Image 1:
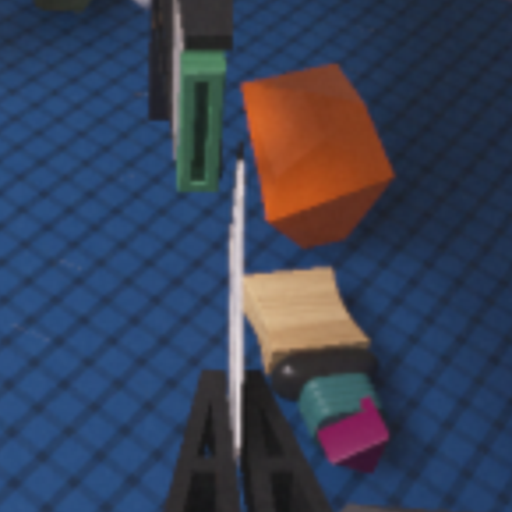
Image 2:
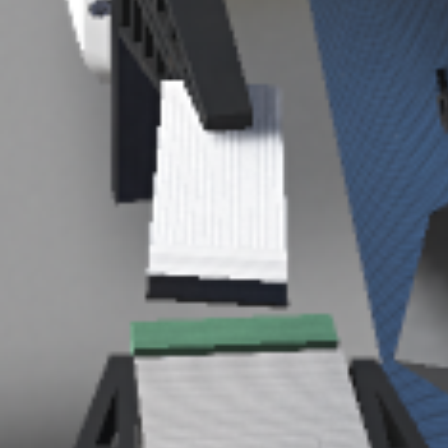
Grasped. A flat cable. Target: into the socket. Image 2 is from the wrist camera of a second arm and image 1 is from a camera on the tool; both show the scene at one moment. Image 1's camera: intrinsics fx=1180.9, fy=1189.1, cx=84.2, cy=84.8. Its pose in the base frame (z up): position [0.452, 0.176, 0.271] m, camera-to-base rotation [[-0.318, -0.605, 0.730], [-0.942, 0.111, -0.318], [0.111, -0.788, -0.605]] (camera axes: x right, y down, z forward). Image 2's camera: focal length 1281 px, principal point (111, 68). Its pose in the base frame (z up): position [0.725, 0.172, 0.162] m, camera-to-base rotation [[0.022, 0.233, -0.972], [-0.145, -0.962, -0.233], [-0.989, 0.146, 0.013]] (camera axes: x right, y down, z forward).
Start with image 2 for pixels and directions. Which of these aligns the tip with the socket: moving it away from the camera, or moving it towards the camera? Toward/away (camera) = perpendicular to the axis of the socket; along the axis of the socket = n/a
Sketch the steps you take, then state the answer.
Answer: Image 2: tip at (216, 301), socket at (229, 335)
Image 1: tip at (237, 182), socket at (201, 135)
Let g be the gap along the axis, d the offset away from image 2's camera, and s the offset to the right in image 2
s ≈ -0.8 mm
In image 2 it looks 4.6 mm out along the axis: 0.71 g - 0.7 d = 4.6
In image 1 it looks 4.7 mm across the axis (right is positive): 0.96 d - 0.29 s = 4.7
Solving: g = 11.1 mm, d = 4.7 mm
Answer: Towards

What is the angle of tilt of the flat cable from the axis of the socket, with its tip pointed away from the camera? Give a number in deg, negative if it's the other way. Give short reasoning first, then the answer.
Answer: Tip at (216, 301)
30 mm back along its center line: (220, 153)
If it were straight, that would be at (191, 166)
The difference has a component of 9.0 px towards the camera
At about 5.17 px/mm, that's 9.0 / 5.17 = 1.7 mm
Its tail end leans asin(1.7 / 30) = 3° that way, so its tip points away from the camera
Answer: +3

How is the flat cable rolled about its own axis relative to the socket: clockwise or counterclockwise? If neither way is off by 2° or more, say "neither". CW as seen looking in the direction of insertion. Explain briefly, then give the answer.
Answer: Across its tip, its midline runs from (146, 297) to (288, 306)
Matched to the socket, that would run from (146, 297) to (288, 306)
So it's rolled about 0°
Answer: neither

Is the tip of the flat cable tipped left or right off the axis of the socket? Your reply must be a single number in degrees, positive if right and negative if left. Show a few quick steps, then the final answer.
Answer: Tip at (216, 301)
30 mm back along its center line: (220, 153)
If it were straight, that would be at (191, 166)
The difference has a component of 30.5 px right
At about 6.53 px/mm, that's 30.5 / 6.53 = 4.7 mm
Its tail end leans asin(4.7 / 30) = 9° that way, so its tip points left
Answer: -9

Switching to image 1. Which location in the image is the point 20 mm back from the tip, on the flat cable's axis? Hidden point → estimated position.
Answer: (235, 295)

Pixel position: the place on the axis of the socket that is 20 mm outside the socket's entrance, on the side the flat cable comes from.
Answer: (209, 225)

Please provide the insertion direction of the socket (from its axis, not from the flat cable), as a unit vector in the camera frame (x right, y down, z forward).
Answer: [0.02, -0.61, 0.79]

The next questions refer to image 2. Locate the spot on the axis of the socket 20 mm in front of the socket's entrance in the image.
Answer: (209, 231)

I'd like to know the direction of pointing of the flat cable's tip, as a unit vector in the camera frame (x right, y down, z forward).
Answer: [-0.08, 0.61, -0.79]

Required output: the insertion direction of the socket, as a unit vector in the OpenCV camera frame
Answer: [0.06, 0.54, -0.84]

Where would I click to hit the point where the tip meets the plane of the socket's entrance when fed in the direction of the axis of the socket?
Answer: (228, 362)

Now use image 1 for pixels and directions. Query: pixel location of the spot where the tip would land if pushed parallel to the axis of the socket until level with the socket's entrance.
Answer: (231, 135)
